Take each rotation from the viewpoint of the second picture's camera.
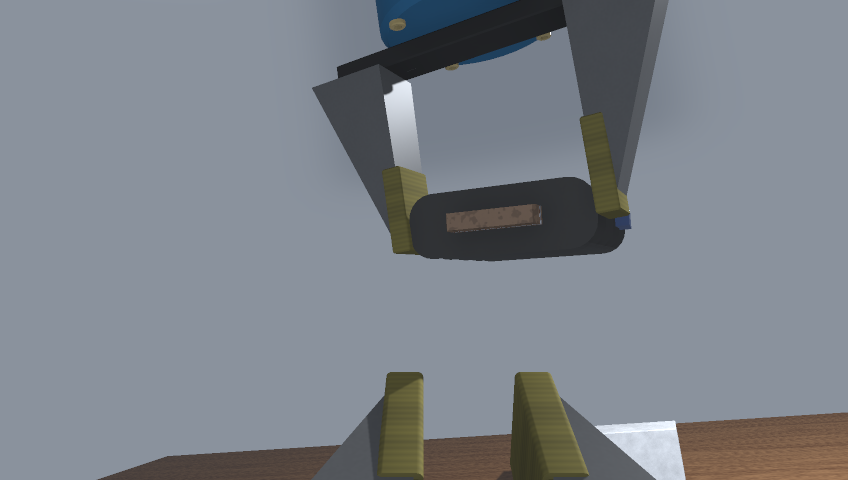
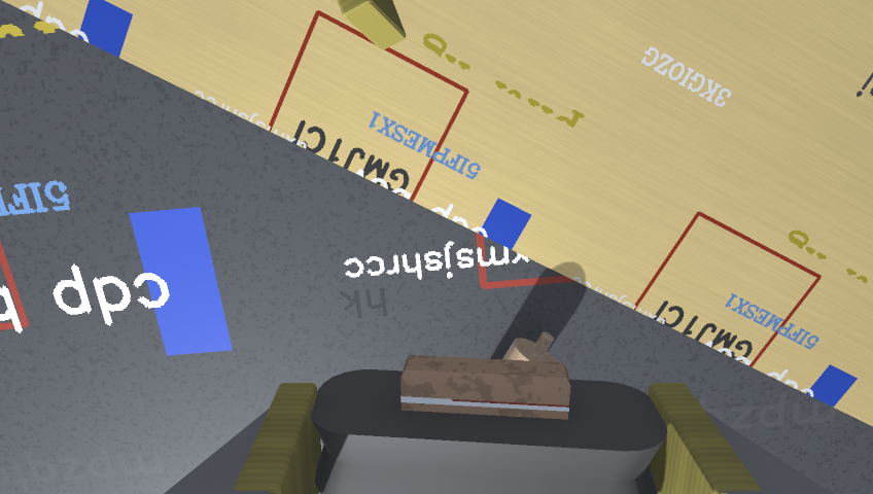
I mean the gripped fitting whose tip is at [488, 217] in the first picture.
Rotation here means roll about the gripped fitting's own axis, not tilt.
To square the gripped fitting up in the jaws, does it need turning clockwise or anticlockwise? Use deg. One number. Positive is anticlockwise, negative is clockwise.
+6
